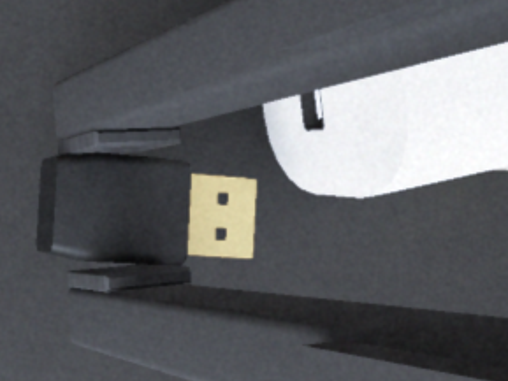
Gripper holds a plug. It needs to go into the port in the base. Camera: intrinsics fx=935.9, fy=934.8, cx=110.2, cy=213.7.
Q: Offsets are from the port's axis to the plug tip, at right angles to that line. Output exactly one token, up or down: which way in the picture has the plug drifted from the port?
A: down
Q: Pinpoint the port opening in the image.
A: (309, 87)
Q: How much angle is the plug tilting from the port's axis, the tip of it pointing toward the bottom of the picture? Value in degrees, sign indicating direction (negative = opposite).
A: 15
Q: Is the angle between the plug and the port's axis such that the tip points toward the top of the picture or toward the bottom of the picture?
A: down
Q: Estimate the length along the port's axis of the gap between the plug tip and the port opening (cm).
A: 1.24 cm
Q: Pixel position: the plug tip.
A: (248, 219)
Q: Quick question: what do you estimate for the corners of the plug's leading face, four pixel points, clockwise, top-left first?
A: (243, 180), (257, 179), (253, 258), (239, 257)
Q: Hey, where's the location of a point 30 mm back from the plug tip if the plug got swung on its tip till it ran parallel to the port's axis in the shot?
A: (65, 259)
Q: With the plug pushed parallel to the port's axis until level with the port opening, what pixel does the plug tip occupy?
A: (317, 203)
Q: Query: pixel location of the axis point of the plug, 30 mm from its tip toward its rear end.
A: (61, 205)
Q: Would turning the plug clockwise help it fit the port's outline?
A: Yes.
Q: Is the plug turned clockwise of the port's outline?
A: No.
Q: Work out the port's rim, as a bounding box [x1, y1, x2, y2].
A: [295, 45, 323, 128]
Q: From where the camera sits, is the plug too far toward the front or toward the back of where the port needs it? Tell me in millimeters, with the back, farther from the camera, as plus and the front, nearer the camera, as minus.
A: +3.9 mm
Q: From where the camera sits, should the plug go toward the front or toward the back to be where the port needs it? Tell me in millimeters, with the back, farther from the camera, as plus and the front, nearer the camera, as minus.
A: -3.9 mm
